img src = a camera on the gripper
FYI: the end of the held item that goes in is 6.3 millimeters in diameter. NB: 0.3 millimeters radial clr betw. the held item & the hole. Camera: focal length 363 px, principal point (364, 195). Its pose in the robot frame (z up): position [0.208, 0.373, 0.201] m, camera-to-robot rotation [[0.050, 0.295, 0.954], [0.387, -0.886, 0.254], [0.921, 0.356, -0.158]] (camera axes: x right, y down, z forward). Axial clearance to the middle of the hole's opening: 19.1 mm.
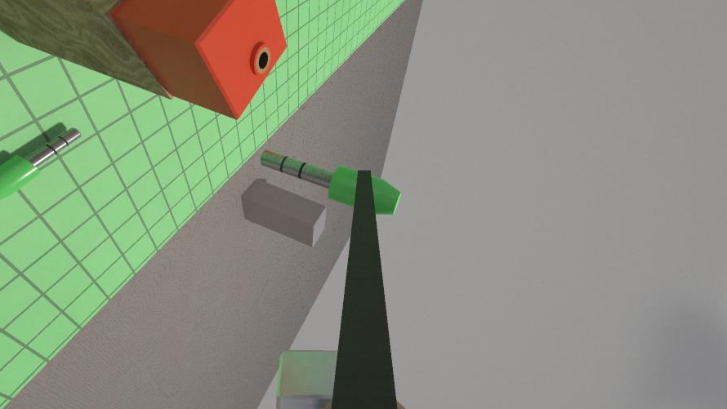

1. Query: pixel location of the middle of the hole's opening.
(263, 60)
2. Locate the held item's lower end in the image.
(262, 156)
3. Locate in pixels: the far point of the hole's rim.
(267, 62)
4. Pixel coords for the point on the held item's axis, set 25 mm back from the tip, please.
(323, 177)
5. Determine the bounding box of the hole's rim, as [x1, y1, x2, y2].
[258, 51, 267, 69]
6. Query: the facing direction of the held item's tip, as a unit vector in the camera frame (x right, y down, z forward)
[-0.93, -0.33, 0.16]
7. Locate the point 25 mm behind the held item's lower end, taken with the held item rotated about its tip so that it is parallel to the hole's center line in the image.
(322, 179)
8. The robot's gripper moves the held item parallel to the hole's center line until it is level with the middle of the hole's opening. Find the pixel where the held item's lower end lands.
(219, 140)
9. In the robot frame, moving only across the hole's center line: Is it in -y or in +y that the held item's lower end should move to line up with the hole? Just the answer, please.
+y
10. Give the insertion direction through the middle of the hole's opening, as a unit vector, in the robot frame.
[0.00, 0.00, -1.00]
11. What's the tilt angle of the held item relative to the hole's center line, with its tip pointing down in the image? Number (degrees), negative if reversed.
2
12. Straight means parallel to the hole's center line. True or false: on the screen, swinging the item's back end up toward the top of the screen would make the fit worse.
True
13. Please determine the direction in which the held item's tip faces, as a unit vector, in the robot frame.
[0.01, -0.03, -1.00]
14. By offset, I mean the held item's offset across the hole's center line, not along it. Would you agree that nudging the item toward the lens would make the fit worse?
Yes
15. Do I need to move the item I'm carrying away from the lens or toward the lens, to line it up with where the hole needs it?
I need to move it away from the lens.
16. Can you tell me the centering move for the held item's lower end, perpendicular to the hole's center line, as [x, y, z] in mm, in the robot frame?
[-1.4, 38.0, 0.0]
